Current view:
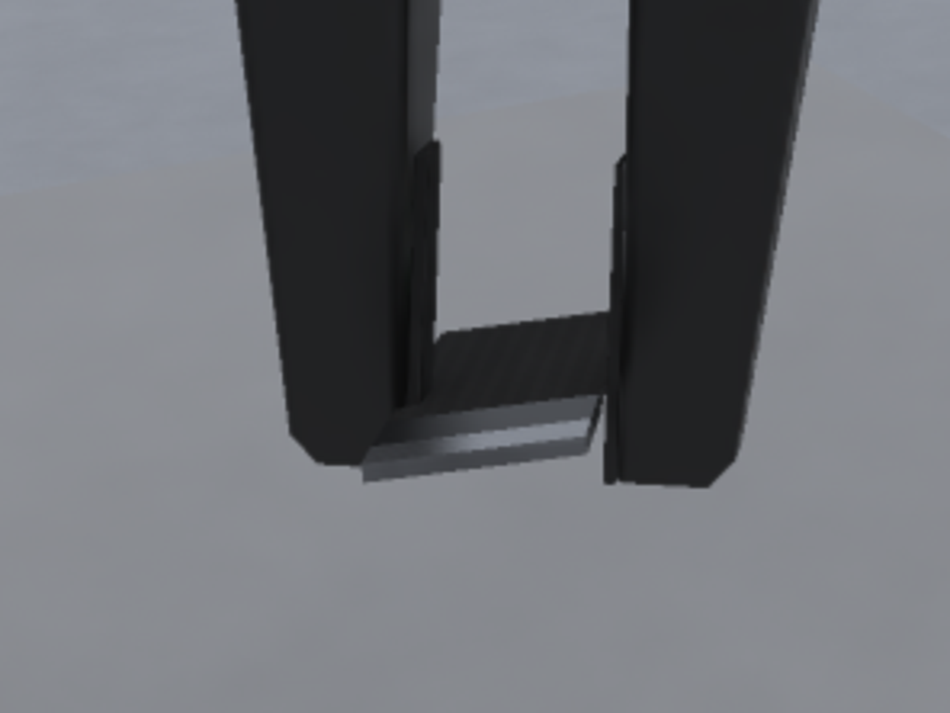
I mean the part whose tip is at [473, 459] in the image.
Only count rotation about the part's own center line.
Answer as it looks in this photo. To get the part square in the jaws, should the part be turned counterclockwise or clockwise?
clockwise

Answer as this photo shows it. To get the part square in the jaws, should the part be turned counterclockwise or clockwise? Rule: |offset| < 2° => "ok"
clockwise
